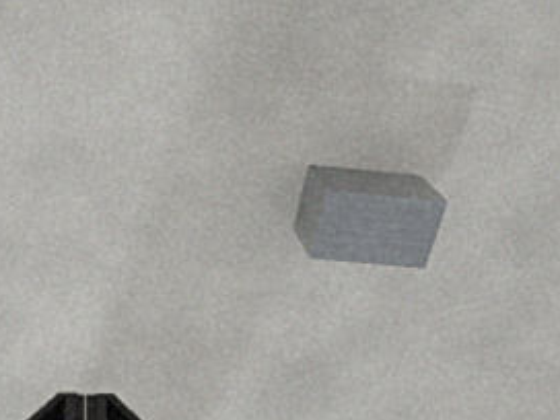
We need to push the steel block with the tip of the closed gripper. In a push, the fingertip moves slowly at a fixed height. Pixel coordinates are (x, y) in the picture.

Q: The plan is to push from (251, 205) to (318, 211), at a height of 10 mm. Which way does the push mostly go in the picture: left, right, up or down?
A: right

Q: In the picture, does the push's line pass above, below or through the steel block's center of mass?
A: Through it

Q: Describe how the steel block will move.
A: It slides along with almost no turn.
